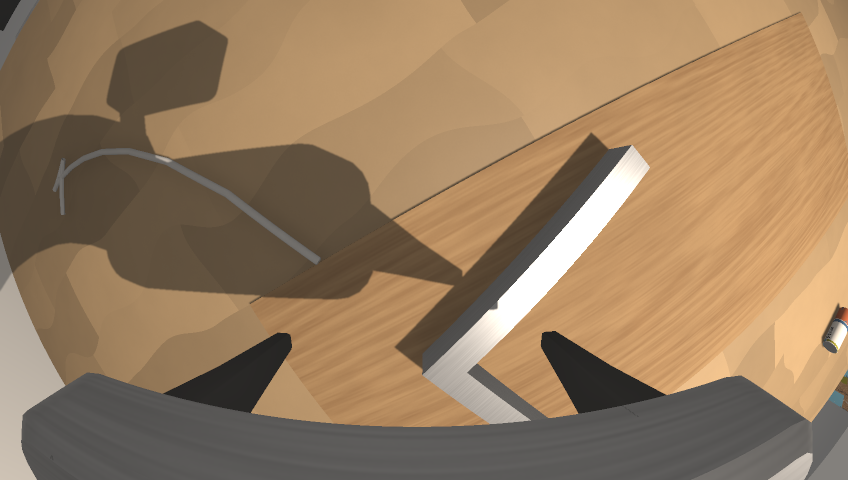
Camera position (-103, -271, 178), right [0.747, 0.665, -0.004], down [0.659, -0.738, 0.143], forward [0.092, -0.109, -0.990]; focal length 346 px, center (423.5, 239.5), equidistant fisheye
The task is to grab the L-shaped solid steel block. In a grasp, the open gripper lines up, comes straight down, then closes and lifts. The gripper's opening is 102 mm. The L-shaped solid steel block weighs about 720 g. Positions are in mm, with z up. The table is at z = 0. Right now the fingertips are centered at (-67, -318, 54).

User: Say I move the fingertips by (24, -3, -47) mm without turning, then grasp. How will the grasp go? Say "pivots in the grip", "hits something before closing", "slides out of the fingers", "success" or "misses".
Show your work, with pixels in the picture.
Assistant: Open fingertips: (352, 337) and (538, 333)
Their height above the table: 7 mm
Way in: clear.
The fingers overlap it by 17 mm from their tips.
Width at the pads: 31 mm
Once gripped, the pads press on it about 30° from head-on.
Weight: about 720 g
Center of mass: (526, 320), 36 mm horizontally from the middle of where it's gripped
That's more twist than the pads can resist.
Answer: pivots in the grip
